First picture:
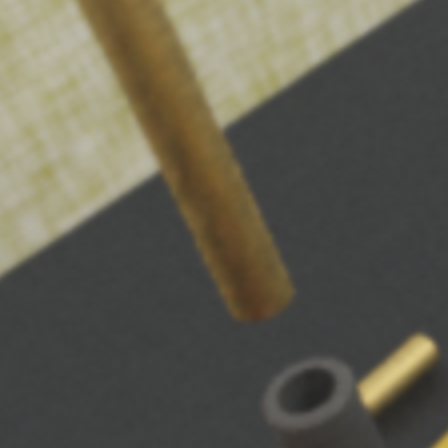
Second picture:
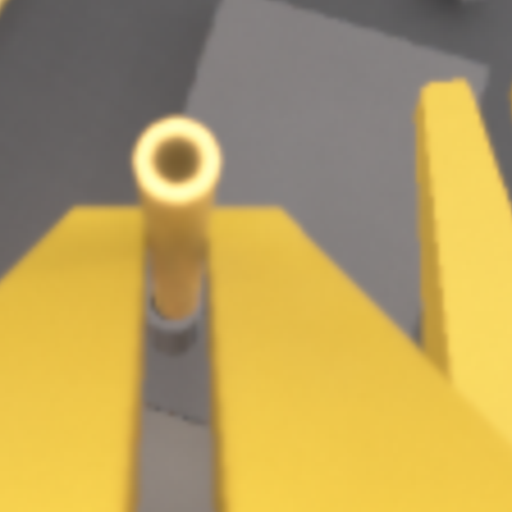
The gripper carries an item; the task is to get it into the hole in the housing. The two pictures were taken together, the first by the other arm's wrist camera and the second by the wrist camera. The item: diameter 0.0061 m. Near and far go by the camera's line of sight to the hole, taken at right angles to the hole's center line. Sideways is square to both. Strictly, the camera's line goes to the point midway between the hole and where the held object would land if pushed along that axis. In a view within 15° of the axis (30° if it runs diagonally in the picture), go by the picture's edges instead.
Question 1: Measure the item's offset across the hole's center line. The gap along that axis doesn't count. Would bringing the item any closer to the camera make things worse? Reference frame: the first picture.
Yes
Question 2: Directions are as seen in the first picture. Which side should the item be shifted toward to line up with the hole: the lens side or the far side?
the far side
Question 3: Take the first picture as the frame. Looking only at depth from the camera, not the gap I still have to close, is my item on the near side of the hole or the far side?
It's on the near side.
